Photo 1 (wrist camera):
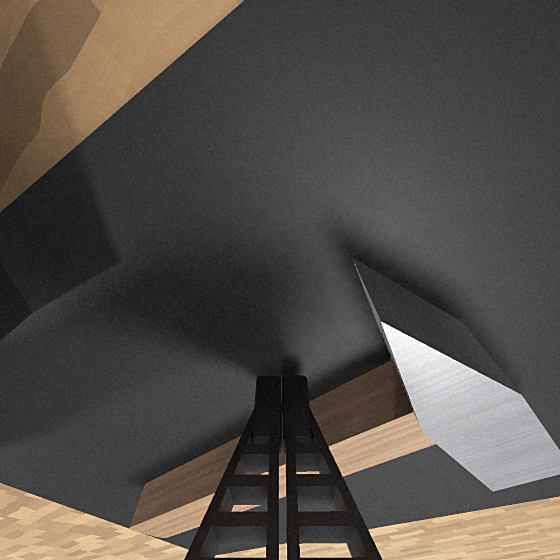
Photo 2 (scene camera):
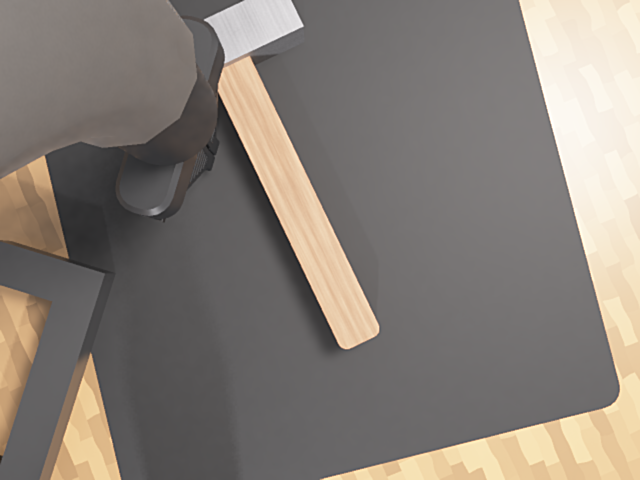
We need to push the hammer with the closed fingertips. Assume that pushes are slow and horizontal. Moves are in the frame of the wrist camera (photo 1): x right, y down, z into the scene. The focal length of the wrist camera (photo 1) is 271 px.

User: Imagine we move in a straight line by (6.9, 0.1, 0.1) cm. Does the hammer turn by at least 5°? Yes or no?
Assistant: Yes

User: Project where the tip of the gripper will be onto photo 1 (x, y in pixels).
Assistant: (452, 386)

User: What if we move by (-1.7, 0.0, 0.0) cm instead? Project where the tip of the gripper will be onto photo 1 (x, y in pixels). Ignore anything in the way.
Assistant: (240, 384)

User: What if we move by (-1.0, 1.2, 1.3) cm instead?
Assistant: (258, 399)
